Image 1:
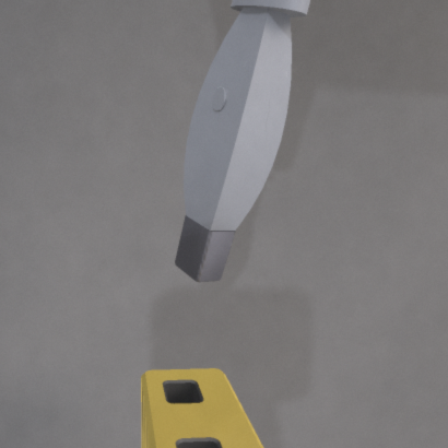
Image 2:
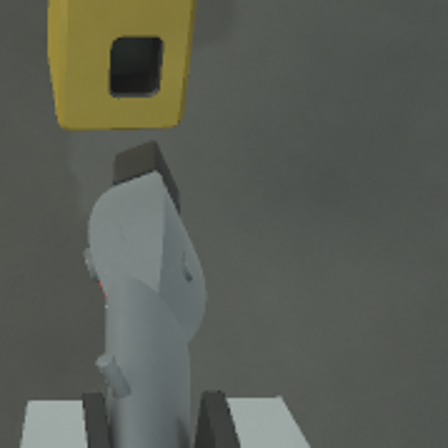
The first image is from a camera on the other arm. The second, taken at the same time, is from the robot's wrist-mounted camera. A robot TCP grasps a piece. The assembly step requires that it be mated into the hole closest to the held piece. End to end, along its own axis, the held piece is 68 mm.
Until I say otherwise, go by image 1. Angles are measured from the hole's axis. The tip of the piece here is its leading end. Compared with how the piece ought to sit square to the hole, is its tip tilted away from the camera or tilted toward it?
Away from the camera

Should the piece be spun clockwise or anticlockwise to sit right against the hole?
clockwise

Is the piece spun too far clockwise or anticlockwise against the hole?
anticlockwise

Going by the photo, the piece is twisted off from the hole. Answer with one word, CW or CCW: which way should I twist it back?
CW

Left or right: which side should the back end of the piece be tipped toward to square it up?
Left

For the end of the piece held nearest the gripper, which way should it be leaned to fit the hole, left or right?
left

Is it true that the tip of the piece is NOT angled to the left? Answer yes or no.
no

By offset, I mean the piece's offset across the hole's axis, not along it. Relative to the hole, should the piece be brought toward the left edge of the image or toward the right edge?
It should be brought toward the left edge.

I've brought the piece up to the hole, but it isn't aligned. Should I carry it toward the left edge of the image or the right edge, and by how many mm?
The left edge, 1.8 mm

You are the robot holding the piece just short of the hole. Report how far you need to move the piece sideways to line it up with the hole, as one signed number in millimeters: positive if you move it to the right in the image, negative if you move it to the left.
-1.8 mm

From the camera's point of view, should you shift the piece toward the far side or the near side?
The near side

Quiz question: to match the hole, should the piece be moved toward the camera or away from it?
Toward it

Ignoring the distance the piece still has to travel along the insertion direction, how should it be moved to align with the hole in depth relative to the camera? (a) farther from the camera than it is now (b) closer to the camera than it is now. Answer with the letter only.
b
